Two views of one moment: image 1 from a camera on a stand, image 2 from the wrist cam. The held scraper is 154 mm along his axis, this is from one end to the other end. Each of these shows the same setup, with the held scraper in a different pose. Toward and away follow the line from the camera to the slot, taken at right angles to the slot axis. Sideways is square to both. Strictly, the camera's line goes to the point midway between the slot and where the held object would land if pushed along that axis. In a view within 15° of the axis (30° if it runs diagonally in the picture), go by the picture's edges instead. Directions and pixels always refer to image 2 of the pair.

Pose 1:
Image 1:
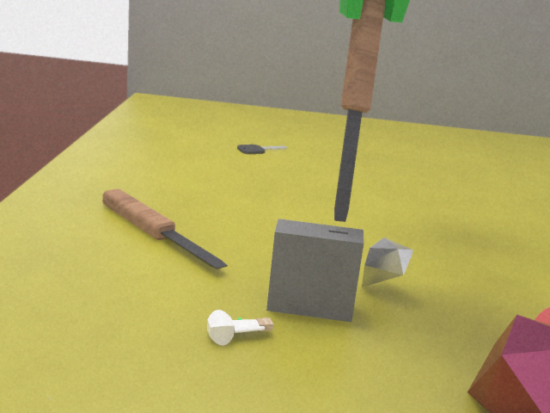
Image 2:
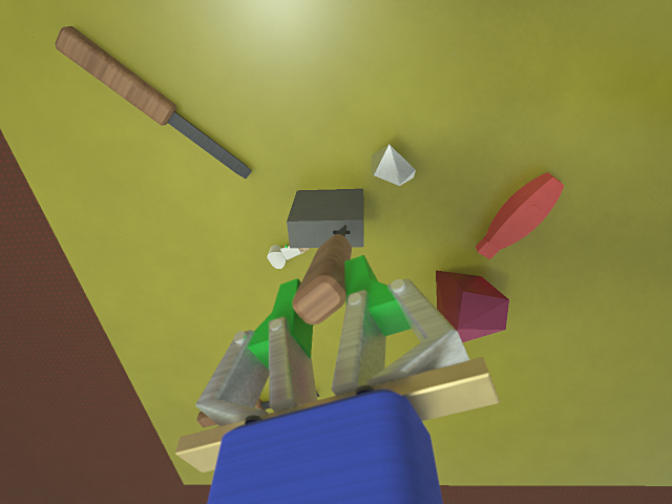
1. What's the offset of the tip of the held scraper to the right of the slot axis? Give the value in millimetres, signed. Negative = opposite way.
-0.5

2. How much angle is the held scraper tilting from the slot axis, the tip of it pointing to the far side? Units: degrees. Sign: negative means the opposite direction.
19

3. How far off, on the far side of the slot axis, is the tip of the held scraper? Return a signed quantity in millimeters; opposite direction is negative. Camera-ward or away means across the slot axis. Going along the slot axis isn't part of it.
-5.6

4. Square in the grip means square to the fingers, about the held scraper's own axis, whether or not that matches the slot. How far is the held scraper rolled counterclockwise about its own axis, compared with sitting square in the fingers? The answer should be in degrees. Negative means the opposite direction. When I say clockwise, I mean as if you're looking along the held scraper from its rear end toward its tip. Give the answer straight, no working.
18
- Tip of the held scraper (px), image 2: [341, 229]
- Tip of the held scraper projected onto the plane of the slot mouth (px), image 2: [341, 225]
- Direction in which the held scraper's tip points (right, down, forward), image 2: [0.06, -0.22, 0.97]

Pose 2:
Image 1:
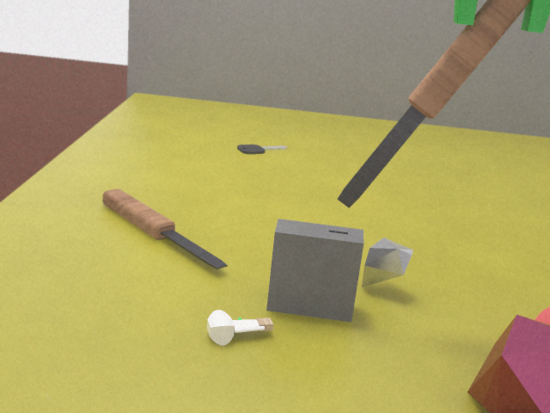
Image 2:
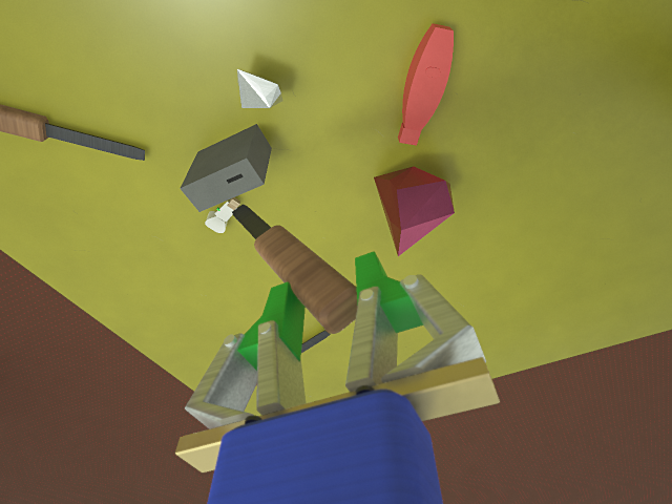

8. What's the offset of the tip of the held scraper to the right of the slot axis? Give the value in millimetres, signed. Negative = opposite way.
7.3

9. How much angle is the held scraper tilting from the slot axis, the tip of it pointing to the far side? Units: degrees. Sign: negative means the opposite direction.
27

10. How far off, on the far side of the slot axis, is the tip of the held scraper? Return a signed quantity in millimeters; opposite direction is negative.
6.7

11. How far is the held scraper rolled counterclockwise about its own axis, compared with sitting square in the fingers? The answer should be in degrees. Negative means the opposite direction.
2
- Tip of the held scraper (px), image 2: [237, 208]
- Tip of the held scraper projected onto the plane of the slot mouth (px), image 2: [242, 189]
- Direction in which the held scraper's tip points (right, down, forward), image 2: [-0.44, -0.33, 0.83]

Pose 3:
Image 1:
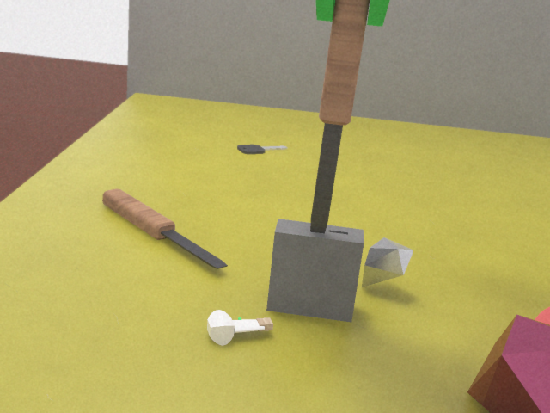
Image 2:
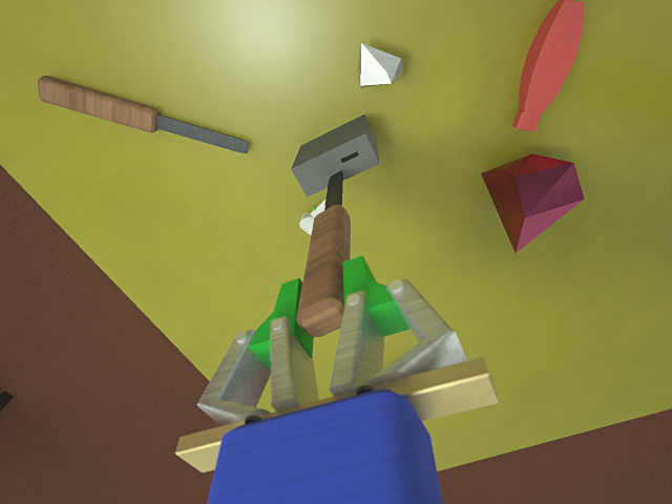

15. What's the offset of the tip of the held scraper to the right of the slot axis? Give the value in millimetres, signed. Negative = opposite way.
-7.7

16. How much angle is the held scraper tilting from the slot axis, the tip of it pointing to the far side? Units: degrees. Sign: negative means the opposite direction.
1

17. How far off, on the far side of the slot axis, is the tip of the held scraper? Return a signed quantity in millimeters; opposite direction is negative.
11.9

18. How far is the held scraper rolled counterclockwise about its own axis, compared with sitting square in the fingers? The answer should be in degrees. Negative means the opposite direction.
8
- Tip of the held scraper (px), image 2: [336, 173]
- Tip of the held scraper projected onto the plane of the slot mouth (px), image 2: [336, 173]
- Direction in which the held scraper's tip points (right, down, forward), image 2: [0.03, -0.50, 0.87]
